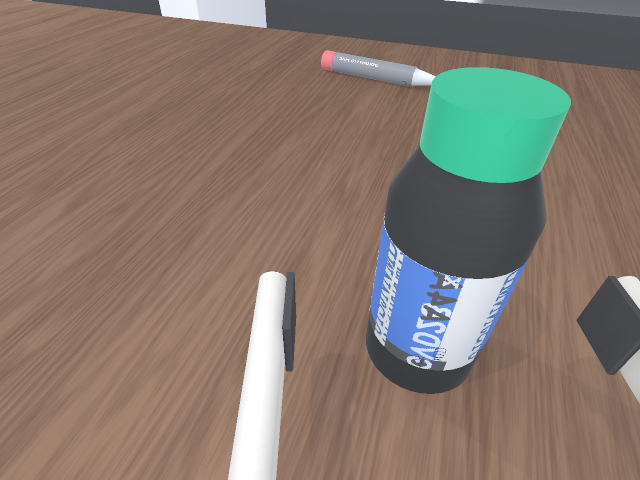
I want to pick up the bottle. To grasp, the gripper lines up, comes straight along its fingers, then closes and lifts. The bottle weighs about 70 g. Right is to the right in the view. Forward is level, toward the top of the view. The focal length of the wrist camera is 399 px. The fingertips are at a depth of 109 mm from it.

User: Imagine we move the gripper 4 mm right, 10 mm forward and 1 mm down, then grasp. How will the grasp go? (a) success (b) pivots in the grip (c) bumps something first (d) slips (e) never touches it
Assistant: a

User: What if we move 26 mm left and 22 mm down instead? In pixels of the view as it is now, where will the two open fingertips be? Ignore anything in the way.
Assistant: (213, 341) and (473, 344)

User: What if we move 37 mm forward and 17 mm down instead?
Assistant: (301, 247) and (518, 250)

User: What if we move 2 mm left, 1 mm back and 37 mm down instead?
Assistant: (292, 370) and (535, 372)
